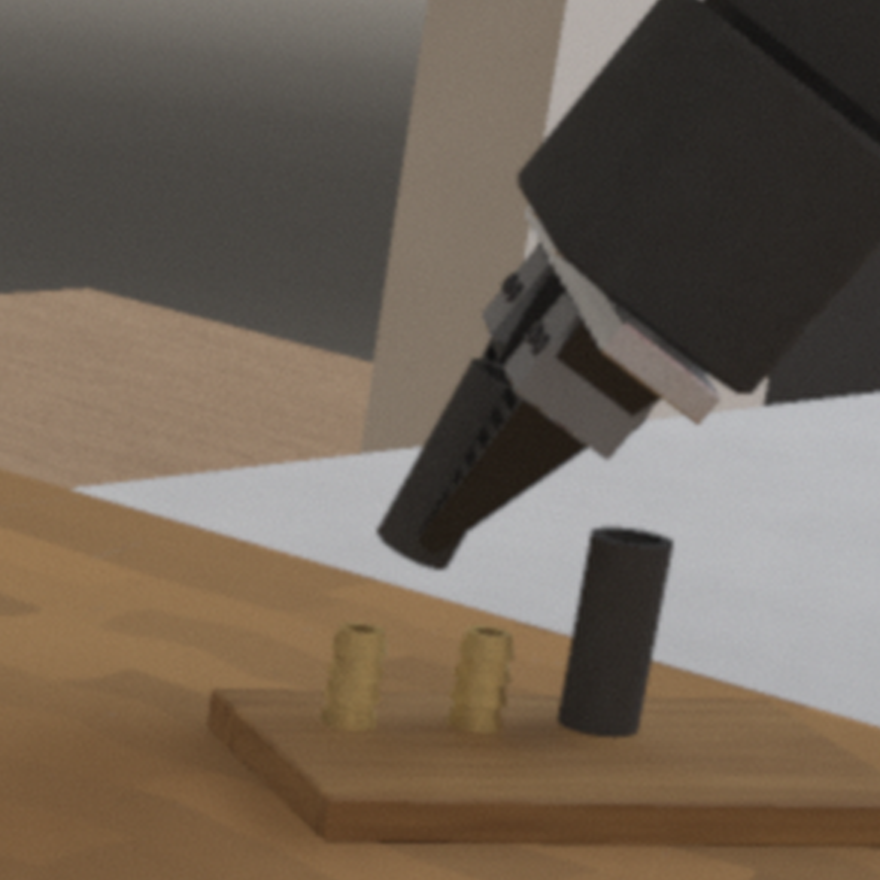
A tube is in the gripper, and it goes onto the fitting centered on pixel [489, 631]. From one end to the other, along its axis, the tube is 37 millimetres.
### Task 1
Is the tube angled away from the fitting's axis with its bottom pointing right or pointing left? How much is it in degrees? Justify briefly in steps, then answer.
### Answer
Bottom at (411, 549)
30 mm back along its center line: (490, 410)
If it were straight, that would be at (436, 391)
The difference has a component of 56.4 px right
At about 5.46 px/mm, that's 56.4 / 5.46 = 10.3 mm
Its top leans asin(10.3 / 30) = 20° that way, so its bottom points left
=> Left, 20 degrees
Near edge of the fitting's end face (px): (488, 637)
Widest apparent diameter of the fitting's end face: 46 px
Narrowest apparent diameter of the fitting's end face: 11 px
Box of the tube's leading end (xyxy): [375, 528, 447, 571]
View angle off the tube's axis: 74 degrees
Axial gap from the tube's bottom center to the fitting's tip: 10.0 mm
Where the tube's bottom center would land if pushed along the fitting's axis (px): (403, 600)
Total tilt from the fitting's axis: 20 degrees
